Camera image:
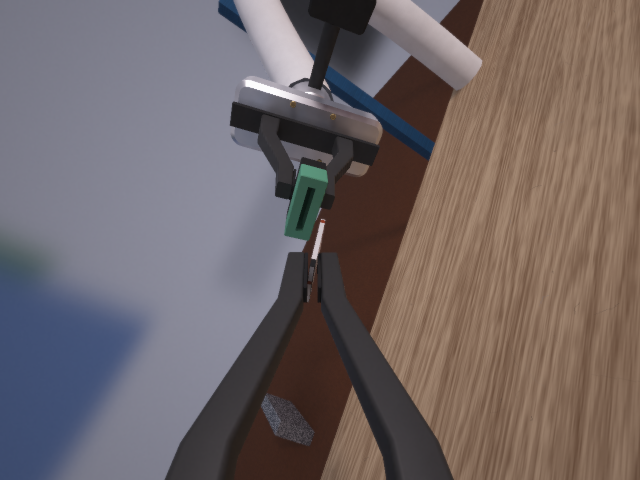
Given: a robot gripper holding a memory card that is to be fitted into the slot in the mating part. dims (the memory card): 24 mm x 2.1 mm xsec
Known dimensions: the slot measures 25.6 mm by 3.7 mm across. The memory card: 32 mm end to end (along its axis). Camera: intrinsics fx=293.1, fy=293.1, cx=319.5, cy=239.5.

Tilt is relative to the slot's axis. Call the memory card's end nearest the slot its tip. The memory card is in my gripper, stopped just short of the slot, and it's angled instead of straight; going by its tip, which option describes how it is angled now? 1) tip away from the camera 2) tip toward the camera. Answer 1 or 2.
2
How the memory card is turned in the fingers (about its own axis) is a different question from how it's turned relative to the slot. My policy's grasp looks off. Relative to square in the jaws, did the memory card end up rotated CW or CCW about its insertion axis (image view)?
CW
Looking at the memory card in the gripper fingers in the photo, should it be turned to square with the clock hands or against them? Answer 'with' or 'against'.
against
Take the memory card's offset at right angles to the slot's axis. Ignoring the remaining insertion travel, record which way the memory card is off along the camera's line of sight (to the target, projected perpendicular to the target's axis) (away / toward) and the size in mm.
Away, 14 mm
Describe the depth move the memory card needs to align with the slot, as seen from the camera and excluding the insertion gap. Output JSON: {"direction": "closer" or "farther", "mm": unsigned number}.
{"direction": "closer", "mm": 14}
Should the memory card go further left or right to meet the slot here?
left
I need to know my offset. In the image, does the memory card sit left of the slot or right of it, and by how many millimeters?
Right of it, 7 mm
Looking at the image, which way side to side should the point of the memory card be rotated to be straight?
Left
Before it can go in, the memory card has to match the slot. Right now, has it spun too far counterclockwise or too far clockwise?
counterclockwise
